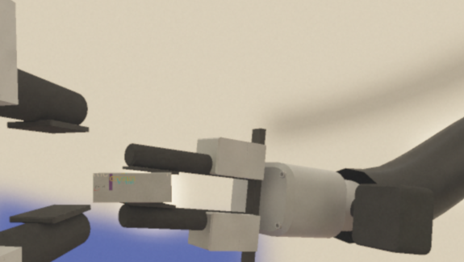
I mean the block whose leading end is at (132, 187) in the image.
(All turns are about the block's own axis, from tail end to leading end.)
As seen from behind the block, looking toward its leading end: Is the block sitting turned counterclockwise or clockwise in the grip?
Clockwise
